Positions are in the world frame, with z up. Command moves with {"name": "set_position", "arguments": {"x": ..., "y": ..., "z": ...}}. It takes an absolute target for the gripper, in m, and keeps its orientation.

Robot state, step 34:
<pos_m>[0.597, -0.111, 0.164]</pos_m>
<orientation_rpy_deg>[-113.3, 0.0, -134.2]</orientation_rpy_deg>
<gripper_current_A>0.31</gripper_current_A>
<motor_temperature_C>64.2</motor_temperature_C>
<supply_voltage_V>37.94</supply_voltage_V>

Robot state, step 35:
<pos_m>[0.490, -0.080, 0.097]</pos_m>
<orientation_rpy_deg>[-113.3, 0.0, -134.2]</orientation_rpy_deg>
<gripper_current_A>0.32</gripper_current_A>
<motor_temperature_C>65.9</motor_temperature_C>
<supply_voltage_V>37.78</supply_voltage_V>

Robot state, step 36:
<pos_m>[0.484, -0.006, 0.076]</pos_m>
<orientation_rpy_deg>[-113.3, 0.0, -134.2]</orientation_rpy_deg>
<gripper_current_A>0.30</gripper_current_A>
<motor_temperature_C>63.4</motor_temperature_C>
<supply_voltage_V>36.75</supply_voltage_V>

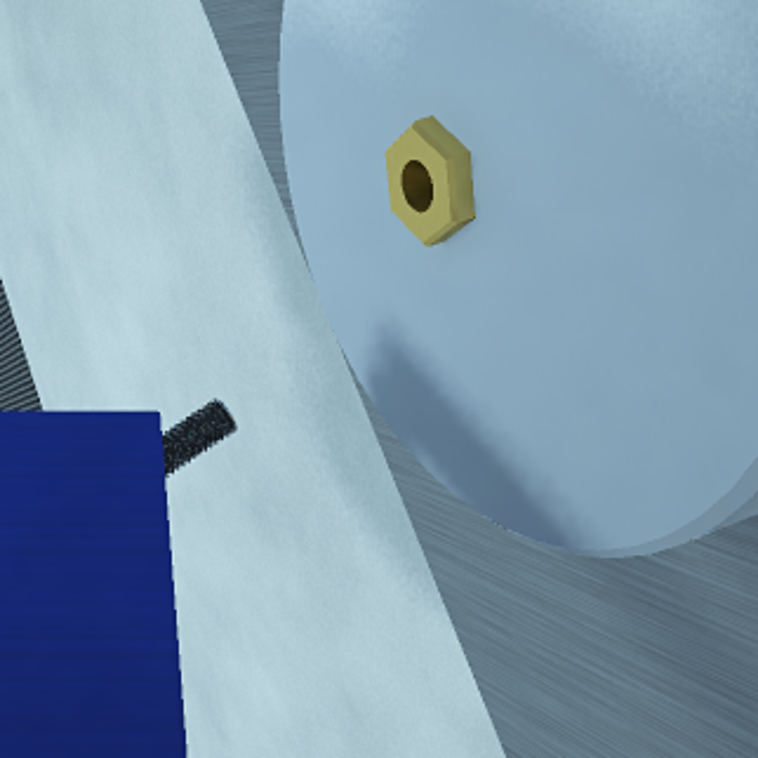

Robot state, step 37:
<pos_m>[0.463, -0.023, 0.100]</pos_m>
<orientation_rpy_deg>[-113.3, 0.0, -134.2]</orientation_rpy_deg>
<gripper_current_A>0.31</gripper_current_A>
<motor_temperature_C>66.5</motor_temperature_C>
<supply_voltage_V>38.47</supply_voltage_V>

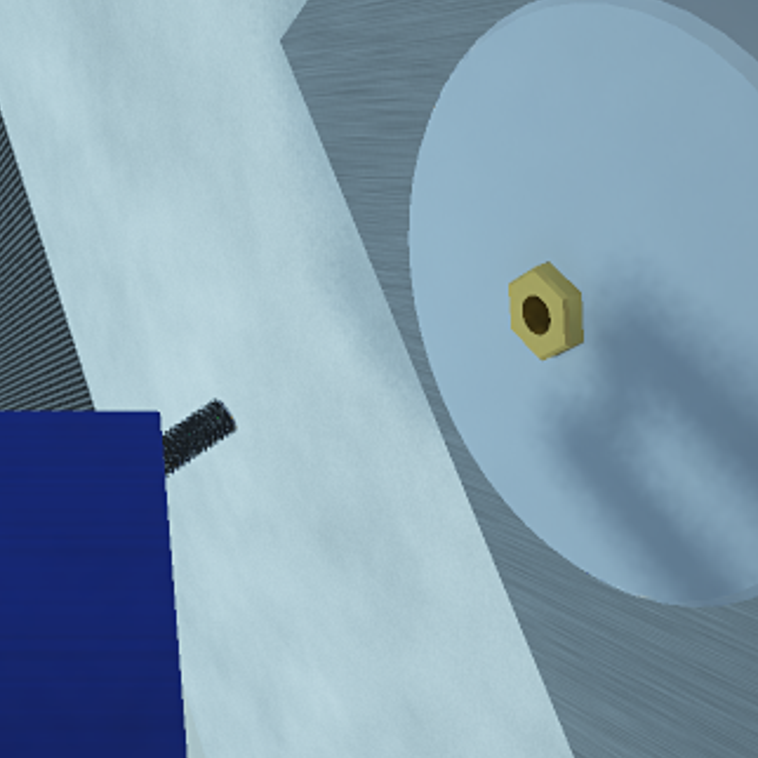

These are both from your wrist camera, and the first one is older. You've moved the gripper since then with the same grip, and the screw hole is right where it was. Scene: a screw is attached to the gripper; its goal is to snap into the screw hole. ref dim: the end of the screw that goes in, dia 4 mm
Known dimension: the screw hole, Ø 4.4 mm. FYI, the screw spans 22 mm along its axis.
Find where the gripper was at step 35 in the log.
[0.490, -0.080, 0.097]
